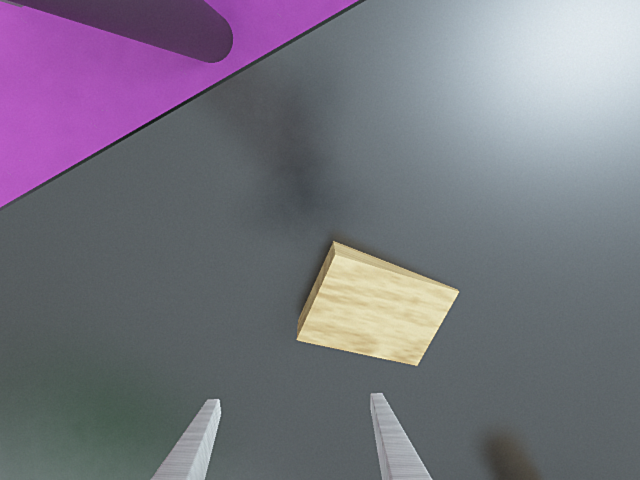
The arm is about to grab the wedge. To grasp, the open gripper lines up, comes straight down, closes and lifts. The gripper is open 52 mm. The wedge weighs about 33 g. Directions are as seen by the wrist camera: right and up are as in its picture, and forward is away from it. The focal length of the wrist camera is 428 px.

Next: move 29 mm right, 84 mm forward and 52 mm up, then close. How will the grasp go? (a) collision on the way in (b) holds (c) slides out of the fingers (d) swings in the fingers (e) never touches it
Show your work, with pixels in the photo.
Open fingertips: (308, 249) and (404, 246)
Their height above the table: 12 mm
Way in: clear.
The fingers overlap it by 10 mm from their tips.
They meet a corner or a slope.
That's too steep for friction to hold.
Answer: c

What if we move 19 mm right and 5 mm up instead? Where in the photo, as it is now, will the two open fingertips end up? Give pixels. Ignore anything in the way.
(274, 390) and (425, 384)

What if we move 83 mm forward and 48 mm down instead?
(256, 435) and (352, 431)
